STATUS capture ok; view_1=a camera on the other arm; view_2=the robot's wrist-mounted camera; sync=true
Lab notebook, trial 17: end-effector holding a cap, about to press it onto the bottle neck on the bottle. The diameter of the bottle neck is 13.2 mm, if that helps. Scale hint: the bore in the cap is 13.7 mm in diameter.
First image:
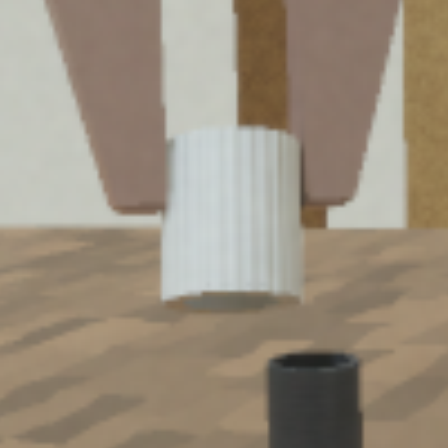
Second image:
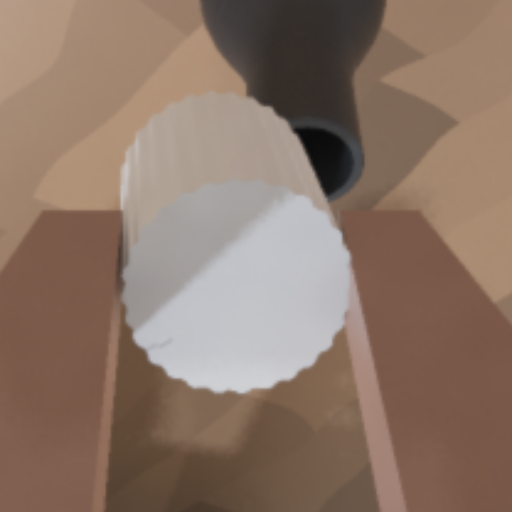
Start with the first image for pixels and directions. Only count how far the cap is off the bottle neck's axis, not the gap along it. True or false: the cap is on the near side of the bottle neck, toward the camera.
False
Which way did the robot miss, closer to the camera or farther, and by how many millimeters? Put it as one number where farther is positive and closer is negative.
+1.8 mm
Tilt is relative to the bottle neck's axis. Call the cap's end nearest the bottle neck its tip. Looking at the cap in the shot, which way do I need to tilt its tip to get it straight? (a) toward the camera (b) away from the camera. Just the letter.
b
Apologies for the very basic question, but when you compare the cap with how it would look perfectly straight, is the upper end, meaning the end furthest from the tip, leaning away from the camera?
Yes
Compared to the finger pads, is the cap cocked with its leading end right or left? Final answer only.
Left
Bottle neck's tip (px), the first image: [312, 360]
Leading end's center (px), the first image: [232, 302]
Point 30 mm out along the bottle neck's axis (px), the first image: [307, 141]
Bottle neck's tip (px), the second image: [305, 164]
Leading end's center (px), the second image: [215, 181]
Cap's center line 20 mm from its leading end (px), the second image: [235, 274]
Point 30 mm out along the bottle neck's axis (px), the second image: [323, 390]
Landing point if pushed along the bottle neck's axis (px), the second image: [216, 130]
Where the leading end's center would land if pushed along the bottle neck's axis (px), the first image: [234, 360]
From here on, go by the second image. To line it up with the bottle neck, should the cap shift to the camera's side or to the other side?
the other side
